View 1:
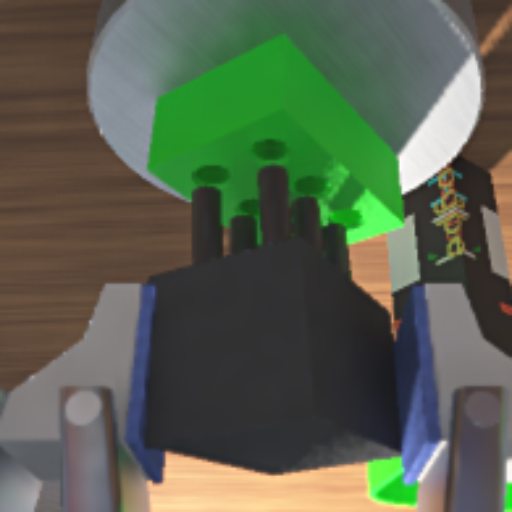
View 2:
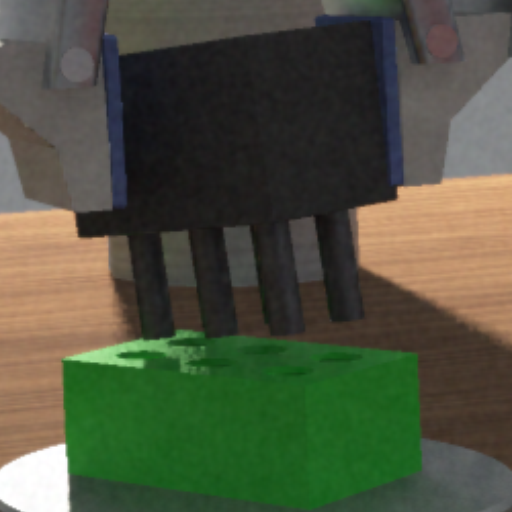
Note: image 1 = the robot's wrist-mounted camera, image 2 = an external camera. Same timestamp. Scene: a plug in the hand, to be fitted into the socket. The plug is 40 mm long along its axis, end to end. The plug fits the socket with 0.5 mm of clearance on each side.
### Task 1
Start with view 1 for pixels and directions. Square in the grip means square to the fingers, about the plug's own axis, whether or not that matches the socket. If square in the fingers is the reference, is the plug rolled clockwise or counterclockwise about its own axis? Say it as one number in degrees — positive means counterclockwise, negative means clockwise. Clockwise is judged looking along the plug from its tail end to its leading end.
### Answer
26
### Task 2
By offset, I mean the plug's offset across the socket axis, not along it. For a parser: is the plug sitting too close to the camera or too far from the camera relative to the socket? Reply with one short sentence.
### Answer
It is too close to the camera.
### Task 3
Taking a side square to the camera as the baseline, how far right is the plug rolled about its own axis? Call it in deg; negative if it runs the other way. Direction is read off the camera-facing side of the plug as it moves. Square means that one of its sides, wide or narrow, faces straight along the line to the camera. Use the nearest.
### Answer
-25
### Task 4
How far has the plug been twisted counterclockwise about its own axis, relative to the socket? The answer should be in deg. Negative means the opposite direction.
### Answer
-8
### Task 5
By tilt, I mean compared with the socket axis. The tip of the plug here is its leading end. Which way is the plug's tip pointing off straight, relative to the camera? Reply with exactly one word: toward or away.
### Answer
toward
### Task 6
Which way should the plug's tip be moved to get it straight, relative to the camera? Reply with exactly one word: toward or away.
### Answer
away
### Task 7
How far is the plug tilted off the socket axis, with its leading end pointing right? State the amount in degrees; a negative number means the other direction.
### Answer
-4
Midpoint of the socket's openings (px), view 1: (282,199)
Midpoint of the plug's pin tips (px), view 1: (273,211)
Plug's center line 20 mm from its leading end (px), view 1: (281,323)
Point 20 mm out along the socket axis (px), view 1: (281,302)
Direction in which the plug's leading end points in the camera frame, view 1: [-0.07, -0.88, 0.47]
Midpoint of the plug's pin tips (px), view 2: (251,329)
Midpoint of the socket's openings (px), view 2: (237,356)
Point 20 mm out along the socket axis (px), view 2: (231,211)
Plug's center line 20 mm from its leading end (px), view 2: (229,184)
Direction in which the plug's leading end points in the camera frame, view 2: [0.14, 0.99, -0.08]
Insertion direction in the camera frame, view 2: [0.04, 1.00, 0.00]
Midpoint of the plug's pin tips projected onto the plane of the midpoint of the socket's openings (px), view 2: (253,357)
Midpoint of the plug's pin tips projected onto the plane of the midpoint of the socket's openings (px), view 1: (273,193)
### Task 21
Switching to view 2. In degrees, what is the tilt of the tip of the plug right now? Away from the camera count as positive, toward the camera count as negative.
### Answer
-4°
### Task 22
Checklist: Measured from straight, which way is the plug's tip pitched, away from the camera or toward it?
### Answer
The tip is pitched 4° toward the camera.
